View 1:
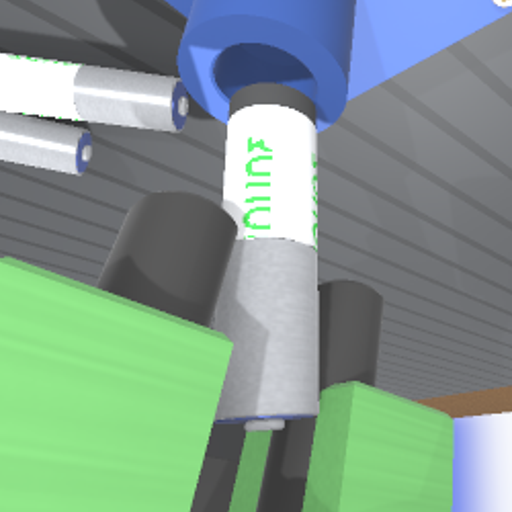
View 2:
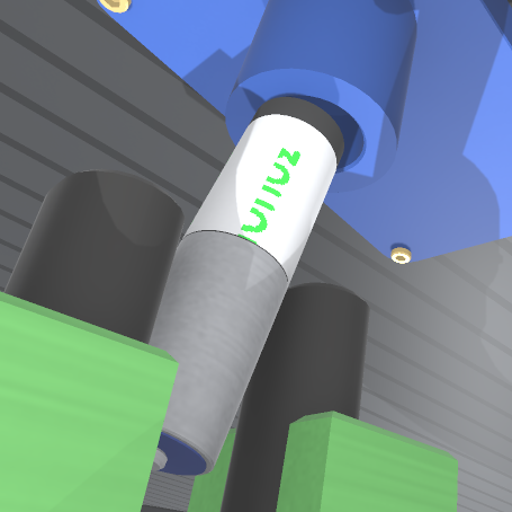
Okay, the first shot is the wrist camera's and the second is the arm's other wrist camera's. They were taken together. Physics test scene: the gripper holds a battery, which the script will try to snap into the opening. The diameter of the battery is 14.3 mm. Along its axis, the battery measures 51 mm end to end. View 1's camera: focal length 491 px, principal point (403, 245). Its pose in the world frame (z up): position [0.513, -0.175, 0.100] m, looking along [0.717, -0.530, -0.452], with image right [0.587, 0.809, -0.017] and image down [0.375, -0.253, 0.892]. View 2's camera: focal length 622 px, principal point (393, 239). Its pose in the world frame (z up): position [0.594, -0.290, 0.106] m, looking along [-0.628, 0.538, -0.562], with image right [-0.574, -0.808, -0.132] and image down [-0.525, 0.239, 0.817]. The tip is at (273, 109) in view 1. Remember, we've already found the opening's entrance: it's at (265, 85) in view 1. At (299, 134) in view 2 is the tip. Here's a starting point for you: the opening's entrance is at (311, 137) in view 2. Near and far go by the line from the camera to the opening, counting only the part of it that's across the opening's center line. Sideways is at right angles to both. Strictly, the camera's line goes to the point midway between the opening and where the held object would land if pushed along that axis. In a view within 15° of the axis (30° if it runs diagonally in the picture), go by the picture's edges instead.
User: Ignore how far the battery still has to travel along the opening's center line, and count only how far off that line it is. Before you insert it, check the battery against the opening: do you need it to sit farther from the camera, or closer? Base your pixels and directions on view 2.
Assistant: Farther

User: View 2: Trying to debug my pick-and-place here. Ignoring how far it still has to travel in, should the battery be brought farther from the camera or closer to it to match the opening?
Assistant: Farther

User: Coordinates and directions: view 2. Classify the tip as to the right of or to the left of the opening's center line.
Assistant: Left

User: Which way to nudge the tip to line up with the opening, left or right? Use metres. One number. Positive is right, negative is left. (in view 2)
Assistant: +0.0018

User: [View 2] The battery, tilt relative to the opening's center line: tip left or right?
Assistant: Right

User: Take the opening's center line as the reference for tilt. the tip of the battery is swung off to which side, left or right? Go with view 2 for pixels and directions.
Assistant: right
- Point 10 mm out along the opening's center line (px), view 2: (297, 186)
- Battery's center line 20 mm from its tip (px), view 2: (252, 231)
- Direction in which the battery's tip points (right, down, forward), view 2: [0.22, -0.74, 0.63]
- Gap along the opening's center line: 0.0023 m
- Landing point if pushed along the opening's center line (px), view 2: (302, 123)
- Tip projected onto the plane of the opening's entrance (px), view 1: (275, 98)

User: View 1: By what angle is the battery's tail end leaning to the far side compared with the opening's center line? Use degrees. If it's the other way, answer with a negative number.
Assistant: +4

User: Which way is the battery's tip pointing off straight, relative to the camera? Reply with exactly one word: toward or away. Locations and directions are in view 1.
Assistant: toward

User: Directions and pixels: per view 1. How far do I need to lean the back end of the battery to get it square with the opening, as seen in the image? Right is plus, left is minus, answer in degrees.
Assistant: -7°
